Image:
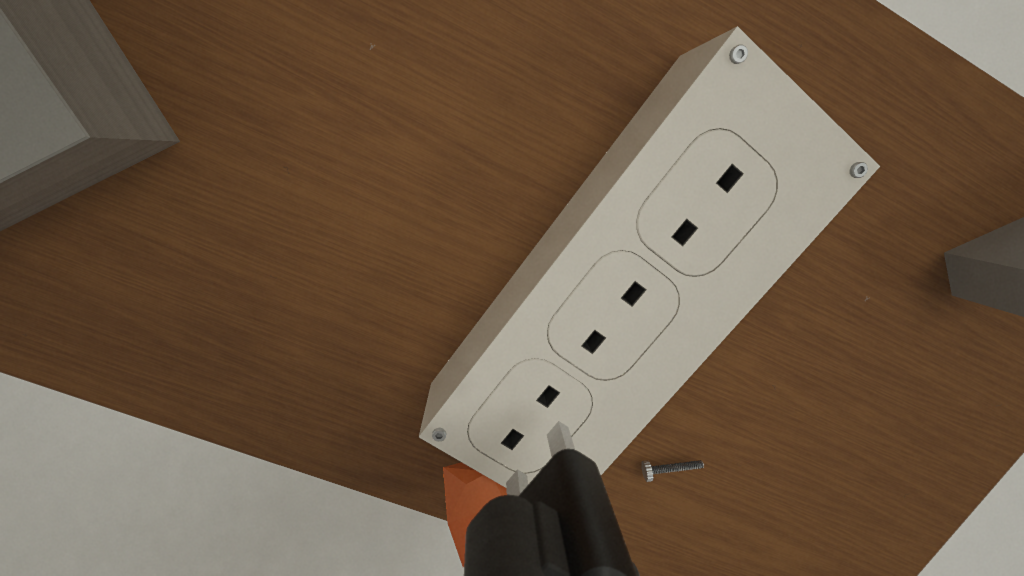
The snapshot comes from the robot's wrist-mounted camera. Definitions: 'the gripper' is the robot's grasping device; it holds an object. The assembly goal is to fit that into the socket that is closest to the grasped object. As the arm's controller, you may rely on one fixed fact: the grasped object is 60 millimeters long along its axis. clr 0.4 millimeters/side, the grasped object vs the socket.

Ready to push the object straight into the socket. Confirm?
Yes. It's lined up and straight, so push it straight in.
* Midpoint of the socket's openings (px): (530, 418)
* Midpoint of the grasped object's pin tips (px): (536, 454)
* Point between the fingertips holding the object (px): (554, 555)
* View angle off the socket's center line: 33°
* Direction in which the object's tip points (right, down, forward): [-0.06, -0.28, 0.96]
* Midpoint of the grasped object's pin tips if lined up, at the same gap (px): (536, 454)
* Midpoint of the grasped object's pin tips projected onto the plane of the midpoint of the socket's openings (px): (530, 418)
